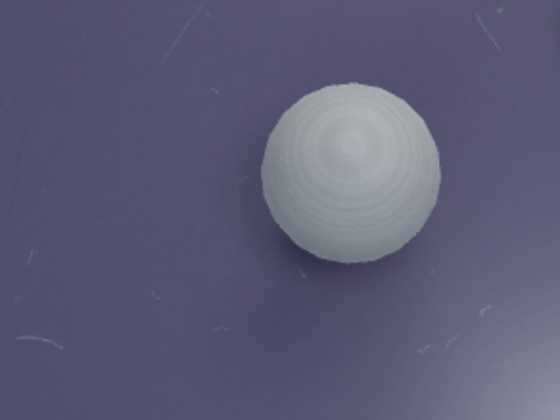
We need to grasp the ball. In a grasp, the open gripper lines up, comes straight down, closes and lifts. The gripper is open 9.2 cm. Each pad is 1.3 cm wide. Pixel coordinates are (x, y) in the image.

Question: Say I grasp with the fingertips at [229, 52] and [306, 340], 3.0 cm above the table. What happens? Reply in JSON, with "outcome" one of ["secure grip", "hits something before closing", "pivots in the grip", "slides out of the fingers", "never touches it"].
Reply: {"outcome": "slides out of the fingers"}
